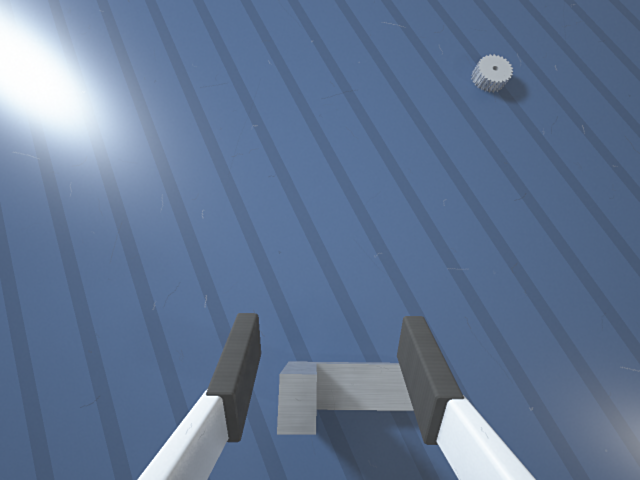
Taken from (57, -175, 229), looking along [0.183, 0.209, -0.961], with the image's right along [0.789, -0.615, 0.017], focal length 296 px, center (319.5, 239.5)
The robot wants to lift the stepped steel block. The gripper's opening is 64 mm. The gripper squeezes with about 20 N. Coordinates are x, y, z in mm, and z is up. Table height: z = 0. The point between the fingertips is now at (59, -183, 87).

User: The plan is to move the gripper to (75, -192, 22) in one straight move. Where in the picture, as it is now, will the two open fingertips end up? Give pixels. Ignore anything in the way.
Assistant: (304, 327) and (399, 329)

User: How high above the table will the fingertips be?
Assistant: 22 mm

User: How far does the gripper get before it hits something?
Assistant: About 40 mm
